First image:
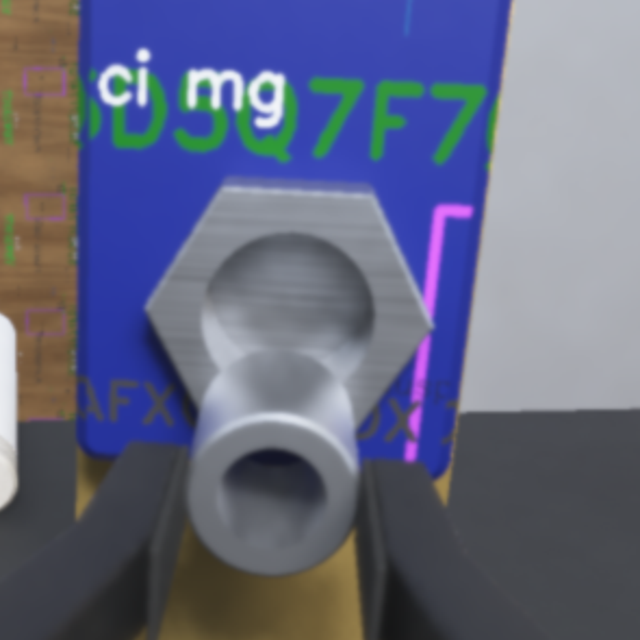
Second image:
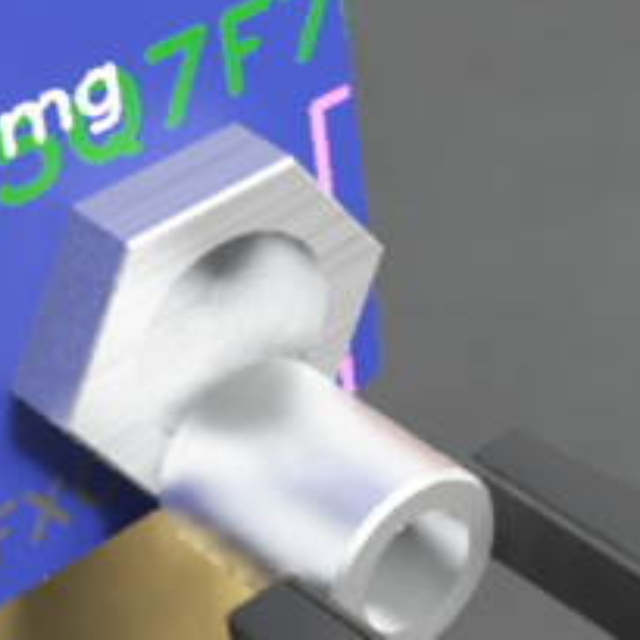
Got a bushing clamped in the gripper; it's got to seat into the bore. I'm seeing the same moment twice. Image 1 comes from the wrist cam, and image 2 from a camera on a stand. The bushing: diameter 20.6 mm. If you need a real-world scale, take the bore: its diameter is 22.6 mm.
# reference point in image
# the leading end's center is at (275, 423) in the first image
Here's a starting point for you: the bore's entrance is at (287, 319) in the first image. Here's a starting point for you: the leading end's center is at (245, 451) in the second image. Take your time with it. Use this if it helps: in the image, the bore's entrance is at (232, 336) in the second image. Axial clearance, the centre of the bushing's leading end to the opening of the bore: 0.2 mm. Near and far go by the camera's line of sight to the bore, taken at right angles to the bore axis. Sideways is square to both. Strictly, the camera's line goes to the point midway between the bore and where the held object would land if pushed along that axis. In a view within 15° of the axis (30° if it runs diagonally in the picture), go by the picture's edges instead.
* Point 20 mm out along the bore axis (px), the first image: (284, 363)
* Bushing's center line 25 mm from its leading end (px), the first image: (272, 495)
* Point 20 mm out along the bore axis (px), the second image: (363, 424)
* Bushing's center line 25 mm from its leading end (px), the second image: (408, 565)
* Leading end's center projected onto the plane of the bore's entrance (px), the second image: (244, 450)
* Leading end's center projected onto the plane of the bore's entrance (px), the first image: (275, 422)

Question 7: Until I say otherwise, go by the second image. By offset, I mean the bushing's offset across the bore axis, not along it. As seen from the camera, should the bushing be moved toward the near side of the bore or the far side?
near

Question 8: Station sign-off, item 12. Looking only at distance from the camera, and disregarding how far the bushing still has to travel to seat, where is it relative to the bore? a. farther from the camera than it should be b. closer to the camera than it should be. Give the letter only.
a

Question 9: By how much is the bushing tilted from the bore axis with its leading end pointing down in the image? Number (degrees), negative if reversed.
0.4
